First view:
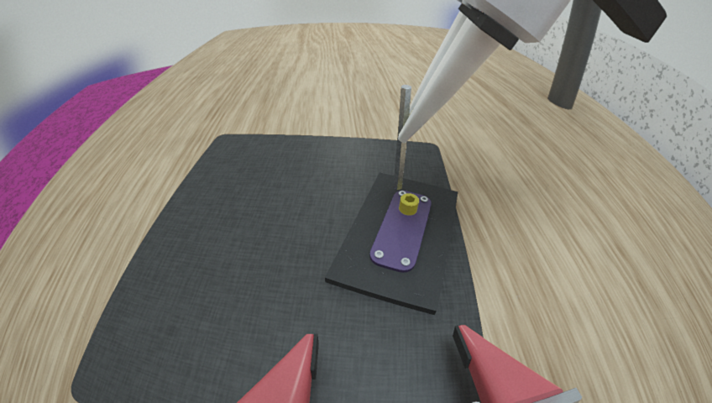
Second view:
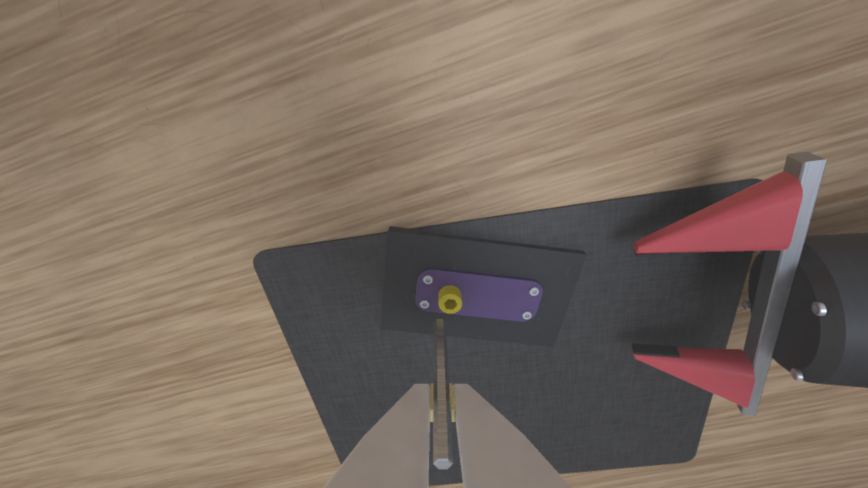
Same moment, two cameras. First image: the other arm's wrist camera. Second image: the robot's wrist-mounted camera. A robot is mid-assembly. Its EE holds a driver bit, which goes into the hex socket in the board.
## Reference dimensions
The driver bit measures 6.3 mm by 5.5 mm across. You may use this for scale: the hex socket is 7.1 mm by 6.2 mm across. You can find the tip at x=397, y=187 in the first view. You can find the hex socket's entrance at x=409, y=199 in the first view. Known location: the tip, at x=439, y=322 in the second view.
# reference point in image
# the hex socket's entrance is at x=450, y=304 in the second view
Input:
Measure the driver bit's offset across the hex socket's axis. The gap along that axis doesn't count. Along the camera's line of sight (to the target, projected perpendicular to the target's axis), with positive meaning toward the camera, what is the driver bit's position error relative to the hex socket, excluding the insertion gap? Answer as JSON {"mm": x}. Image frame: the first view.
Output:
{"mm": -5}
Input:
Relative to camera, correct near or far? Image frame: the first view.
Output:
Near
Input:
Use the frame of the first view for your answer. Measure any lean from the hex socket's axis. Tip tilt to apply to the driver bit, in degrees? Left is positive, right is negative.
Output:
+2°
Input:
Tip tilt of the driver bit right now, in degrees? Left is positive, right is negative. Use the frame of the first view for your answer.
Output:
-2°
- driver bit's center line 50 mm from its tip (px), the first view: x=404, y=116
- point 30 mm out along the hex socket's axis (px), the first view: x=417, y=159
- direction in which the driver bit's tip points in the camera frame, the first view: [0.01, 0.75, 0.66]
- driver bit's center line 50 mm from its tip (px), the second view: x=441, y=413
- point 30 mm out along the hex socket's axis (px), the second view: x=453, y=345
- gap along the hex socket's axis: 3 mm
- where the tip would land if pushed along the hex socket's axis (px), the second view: x=439, y=318
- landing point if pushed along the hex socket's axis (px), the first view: x=397, y=191
